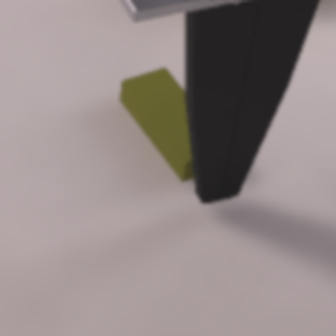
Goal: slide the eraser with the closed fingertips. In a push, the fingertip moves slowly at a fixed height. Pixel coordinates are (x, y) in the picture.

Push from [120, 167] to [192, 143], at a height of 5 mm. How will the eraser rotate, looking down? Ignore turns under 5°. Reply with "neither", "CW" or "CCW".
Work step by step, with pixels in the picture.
In the picture, it goes mostly right.
The center of mass is at [173, 123].
The push's line passes below the center of mass.
Pushing right, below the center of mass, turns it counterclockwise.
Answer: CCW
